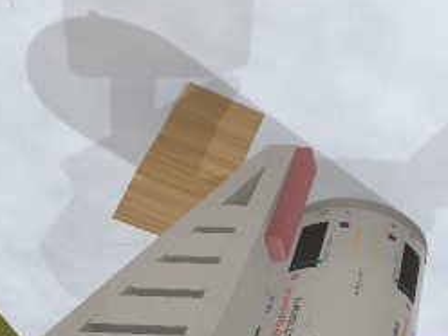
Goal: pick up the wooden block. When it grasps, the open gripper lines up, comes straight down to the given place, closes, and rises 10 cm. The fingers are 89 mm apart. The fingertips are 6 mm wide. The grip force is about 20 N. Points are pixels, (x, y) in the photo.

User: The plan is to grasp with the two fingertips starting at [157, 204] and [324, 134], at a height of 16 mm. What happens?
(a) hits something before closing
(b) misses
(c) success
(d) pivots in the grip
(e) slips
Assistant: e
